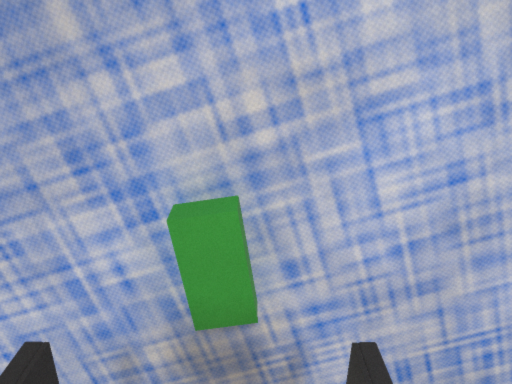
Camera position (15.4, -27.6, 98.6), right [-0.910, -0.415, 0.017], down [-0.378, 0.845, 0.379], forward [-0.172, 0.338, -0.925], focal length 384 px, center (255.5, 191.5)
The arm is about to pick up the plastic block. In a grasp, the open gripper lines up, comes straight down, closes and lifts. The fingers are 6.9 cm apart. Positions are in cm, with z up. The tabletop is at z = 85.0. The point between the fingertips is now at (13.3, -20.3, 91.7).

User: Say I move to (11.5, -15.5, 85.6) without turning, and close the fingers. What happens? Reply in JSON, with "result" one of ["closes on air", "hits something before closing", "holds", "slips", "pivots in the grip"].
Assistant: {"result": "closes on air"}

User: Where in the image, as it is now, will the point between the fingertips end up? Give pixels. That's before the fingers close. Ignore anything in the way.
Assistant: (216, 346)
